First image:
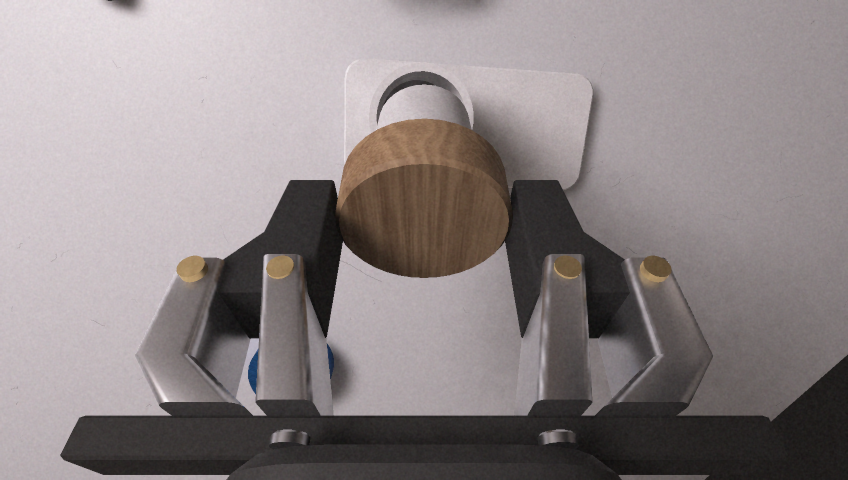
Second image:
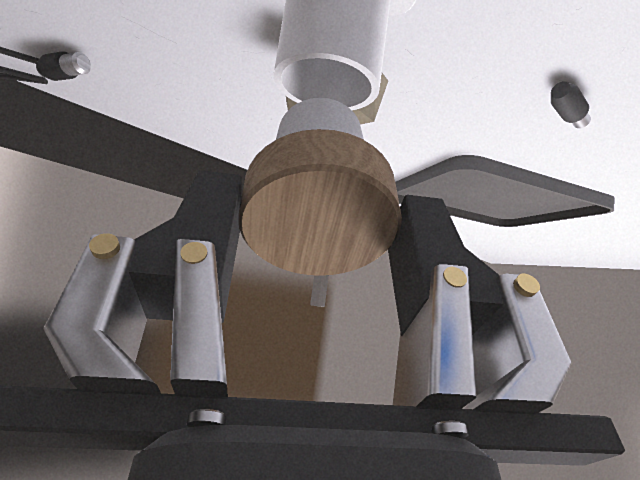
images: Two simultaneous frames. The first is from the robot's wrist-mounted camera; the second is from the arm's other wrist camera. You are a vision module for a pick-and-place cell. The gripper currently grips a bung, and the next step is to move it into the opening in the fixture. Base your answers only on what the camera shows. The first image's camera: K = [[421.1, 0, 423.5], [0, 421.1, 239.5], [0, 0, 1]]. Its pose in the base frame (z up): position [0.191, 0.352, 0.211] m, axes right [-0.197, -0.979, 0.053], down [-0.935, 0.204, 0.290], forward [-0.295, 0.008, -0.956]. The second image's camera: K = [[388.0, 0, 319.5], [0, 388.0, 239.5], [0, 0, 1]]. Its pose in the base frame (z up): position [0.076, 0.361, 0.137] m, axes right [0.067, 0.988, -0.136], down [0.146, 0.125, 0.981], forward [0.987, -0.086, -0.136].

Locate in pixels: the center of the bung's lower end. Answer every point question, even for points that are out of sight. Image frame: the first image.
[424, 126]

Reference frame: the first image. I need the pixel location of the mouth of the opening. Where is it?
[421, 119]

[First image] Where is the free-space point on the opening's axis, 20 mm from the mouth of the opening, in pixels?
[425, 120]

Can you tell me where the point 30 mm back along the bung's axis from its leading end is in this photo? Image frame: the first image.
[424, 203]

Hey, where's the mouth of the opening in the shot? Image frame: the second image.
[326, 86]

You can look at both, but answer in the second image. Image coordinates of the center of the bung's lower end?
[319, 136]

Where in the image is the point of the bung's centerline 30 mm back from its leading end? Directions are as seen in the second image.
[319, 207]

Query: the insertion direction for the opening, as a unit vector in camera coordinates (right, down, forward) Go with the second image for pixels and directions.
[0.14, -0.98, 0.14]

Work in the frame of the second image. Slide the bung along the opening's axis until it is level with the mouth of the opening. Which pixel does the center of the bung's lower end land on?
[327, 83]

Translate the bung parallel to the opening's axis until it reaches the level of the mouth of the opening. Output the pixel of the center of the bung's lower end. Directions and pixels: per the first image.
[421, 124]

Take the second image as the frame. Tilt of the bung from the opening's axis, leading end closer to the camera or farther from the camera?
Farther

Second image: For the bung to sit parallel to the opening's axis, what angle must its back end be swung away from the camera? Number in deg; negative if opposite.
33

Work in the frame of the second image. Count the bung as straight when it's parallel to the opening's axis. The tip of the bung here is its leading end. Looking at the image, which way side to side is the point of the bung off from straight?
Left

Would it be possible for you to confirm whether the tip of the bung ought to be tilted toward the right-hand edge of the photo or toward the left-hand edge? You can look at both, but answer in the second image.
It ought to be tilted toward the right-hand edge.

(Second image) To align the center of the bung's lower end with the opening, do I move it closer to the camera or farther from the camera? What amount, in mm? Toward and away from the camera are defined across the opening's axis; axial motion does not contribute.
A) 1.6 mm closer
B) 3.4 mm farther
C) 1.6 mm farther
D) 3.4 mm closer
C

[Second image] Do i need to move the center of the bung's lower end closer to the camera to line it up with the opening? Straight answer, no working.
No
